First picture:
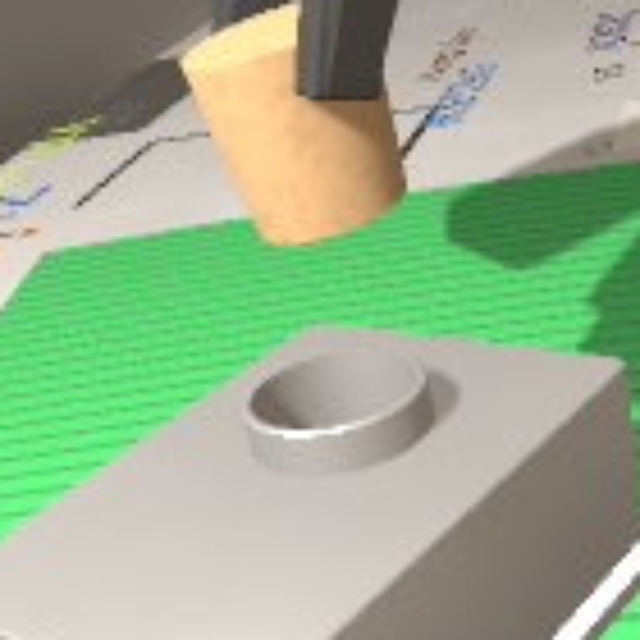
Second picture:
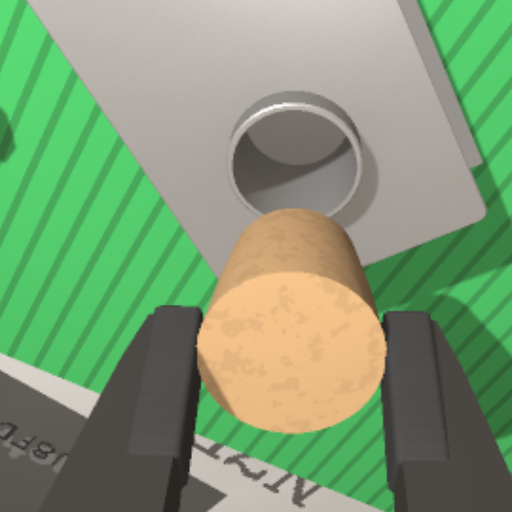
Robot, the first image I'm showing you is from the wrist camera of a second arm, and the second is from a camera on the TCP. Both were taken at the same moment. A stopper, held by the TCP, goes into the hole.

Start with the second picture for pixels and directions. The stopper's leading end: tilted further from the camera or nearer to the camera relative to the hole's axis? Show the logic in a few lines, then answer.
Leading end at (294,266)
20 mm back along its center line: (292,330)
If it were straight, that would be at (291,347)
The difference has a component of 15.4 px nearer to the camera
At about 5.41 px/mm, that's 15.4 / 5.41 = 2.8 mm
Its rear end leans asin(2.8 / 20) = 8° that way, so its leading end points further from the camera
=> further
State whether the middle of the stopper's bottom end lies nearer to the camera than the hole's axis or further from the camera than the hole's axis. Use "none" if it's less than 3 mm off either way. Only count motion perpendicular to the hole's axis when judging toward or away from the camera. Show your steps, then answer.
The second picture: leading end at (294,266), hole at (294,168)
The first picture: leading end at (333,206), hole at (333,388)
Let g be the gap along the axis, d the offset away from the second picture's camera, and s the offset to the right in the second picture
s ≈ 0.7 mm
In the second picture it looks 16.6 mm out along the axis: 0.45 g + 0.89 d - 0.01 s = 16.6
In the first picture it looks 24.4 mm out along the axis: 0.91 g + 0.13 d + 0.39 s = 24.4
Solving: g = 25.7 mm, d = 5.7 mm
=> further
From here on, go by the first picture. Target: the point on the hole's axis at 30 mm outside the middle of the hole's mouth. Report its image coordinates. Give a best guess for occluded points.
(291,190)
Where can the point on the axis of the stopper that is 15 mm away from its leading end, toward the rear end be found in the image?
(298,108)
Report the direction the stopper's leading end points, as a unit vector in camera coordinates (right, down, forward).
[0.26, 0.80, 0.54]
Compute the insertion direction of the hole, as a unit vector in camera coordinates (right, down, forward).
[0.14, 0.86, 0.50]
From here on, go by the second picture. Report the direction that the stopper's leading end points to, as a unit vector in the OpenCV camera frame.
[0.00, -0.37, 0.93]
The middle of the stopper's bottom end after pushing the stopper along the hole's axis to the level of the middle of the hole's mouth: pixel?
(297,193)
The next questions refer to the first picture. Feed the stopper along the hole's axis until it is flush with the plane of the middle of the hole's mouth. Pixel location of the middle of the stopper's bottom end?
(366,373)
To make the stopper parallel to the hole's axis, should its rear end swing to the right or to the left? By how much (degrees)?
8 deg right
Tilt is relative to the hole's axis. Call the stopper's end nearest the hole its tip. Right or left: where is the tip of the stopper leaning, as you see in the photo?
right
